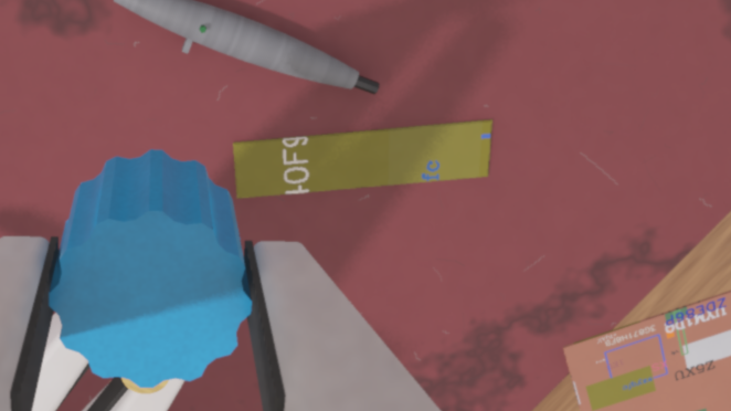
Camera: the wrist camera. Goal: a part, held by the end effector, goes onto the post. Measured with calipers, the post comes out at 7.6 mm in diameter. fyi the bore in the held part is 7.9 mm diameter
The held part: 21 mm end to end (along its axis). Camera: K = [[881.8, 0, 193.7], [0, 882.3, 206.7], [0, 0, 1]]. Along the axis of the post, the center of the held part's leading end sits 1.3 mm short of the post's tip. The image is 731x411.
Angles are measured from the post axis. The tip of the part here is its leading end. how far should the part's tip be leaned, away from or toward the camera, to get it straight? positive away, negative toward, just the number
-2°

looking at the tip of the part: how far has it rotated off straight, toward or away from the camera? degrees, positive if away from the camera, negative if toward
+2°

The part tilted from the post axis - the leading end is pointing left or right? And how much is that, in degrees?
0 degrees

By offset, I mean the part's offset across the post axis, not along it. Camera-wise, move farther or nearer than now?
Farther

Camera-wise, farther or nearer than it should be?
Nearer
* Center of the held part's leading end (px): (152, 230)
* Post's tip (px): (145, 374)
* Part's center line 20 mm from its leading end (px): (150, 301)
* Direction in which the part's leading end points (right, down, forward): [-0.03, -0.40, 0.91]
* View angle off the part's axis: 25 degrees
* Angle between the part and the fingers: 0 degrees
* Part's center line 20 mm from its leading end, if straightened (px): (151, 306)
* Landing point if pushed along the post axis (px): (152, 226)
